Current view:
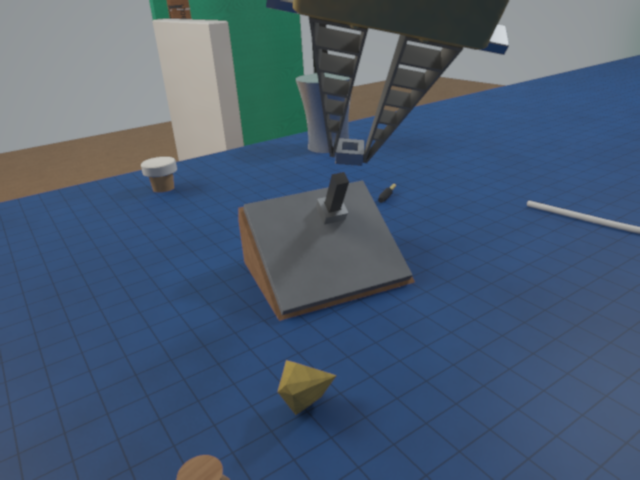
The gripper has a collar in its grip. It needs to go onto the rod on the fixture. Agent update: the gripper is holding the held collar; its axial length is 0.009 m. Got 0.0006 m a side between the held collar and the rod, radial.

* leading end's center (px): (349, 158)
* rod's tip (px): (340, 178)
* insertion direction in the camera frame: [-0.15, 0.55, 0.82]
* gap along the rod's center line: 16.6 mm
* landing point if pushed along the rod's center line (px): (344, 174)
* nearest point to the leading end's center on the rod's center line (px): (345, 161)
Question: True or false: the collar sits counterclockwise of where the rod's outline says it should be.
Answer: False.
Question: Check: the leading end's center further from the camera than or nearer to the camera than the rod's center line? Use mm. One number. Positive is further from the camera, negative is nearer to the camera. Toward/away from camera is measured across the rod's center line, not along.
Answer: +4.3
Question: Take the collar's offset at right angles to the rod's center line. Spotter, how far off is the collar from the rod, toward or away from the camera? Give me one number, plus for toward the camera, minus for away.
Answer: -4.3 mm
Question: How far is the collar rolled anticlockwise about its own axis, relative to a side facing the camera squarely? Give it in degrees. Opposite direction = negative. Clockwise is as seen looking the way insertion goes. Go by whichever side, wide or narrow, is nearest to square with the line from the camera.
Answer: +1.1
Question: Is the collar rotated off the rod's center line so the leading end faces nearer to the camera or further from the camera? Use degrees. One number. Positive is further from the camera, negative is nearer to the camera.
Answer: -13.4
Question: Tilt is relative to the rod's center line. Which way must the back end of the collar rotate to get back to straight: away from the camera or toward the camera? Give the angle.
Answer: Toward the camera, 13.4°
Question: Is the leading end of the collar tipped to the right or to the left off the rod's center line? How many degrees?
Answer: right, 9.2 degrees
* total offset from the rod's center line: 4.6 mm
